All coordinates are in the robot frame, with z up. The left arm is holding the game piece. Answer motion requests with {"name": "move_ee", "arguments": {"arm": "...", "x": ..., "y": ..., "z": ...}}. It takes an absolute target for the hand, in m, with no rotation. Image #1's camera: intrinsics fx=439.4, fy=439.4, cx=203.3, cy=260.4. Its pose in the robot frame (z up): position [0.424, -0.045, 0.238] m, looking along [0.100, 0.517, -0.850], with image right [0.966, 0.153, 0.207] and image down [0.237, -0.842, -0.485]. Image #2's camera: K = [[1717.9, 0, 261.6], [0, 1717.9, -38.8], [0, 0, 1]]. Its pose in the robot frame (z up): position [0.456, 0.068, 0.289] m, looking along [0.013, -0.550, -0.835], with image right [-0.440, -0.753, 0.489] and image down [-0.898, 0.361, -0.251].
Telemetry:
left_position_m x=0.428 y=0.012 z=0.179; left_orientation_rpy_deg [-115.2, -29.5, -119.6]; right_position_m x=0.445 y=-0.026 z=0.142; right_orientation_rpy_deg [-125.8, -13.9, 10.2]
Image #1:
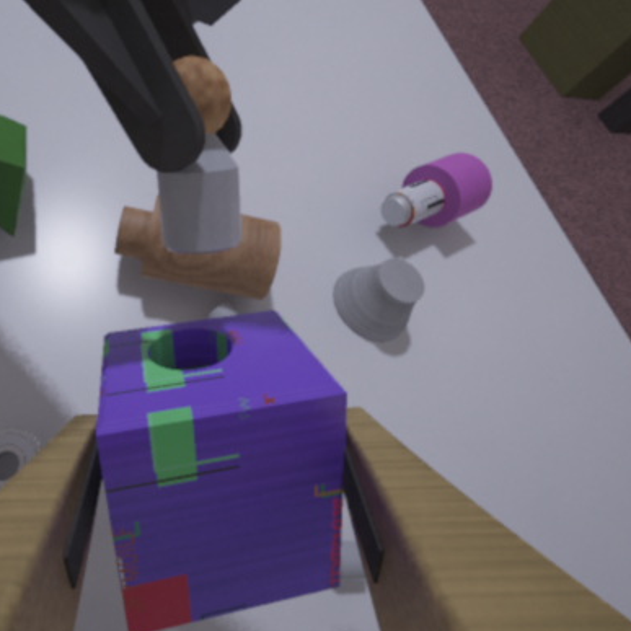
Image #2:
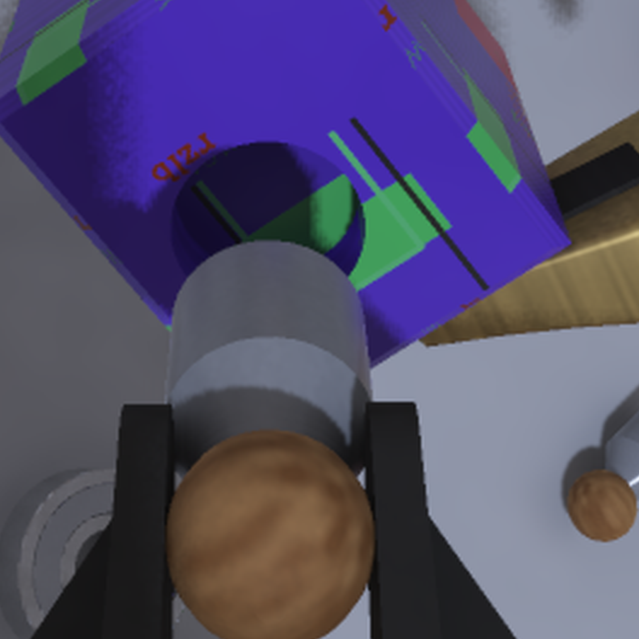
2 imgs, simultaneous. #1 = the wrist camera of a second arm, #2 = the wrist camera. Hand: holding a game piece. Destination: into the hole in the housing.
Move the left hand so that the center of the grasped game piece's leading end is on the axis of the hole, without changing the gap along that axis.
{"name": "move_ee", "arguments": {"arm": "left", "x": 0.424, "y": 0.013, "z": 0.177}}
